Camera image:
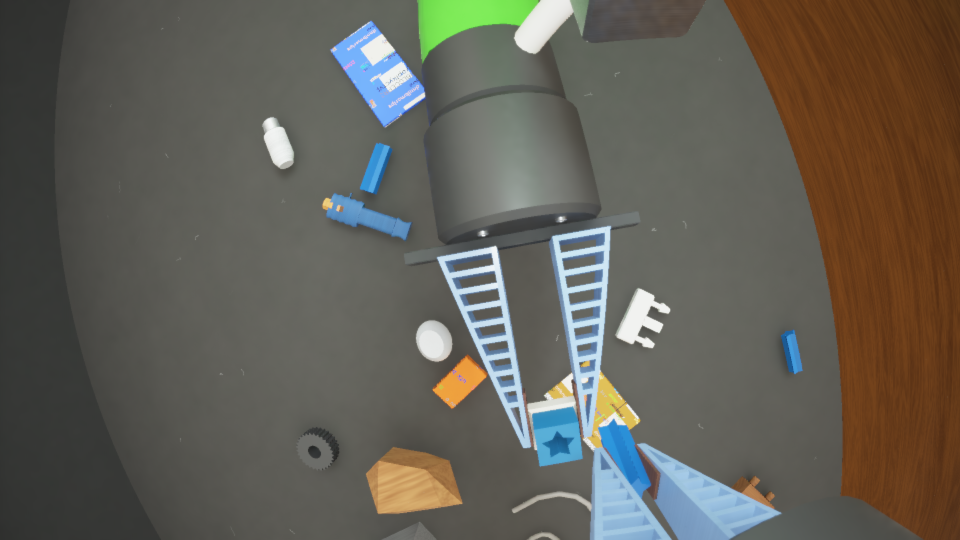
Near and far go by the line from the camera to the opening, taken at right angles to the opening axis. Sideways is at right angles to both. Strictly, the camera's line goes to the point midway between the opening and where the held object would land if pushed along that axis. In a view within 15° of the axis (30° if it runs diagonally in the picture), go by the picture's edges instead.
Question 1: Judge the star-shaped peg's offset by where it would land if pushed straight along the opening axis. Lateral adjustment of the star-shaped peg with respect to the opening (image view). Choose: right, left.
Left
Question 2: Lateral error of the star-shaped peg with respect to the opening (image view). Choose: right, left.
Right
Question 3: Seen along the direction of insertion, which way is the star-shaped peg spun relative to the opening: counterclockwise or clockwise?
It's spun clockwise.
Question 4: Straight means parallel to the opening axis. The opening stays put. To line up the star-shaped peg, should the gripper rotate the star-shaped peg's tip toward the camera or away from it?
Rotate the tip 9° away from the camera.
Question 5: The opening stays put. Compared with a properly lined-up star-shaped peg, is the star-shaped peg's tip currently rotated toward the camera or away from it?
The tip is rotated 9° toward the camera.
